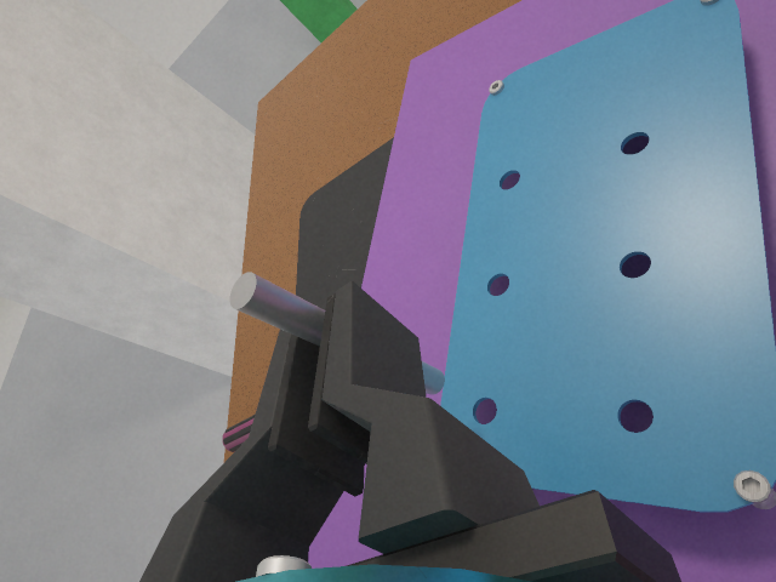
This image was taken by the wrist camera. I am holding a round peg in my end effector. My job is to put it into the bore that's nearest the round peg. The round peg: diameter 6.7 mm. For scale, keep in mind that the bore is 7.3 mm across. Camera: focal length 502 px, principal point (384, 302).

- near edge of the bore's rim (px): (495, 416)
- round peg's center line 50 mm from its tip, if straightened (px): (279, 304)
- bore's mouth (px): (484, 410)
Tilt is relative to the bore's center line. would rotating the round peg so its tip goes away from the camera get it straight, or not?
no
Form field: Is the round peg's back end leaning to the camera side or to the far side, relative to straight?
The back end leans 3° to the camera side.
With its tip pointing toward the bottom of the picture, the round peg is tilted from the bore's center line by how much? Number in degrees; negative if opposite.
-1
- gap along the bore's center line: 18 mm
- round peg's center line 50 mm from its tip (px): (286, 311)
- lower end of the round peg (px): (433, 381)
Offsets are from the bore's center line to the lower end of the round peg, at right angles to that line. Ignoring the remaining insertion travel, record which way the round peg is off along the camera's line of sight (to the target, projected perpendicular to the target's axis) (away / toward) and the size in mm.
Away, 6 mm
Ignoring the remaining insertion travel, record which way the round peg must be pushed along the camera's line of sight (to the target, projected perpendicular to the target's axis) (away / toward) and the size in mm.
Toward, 6 mm
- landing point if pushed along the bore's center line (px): (470, 400)
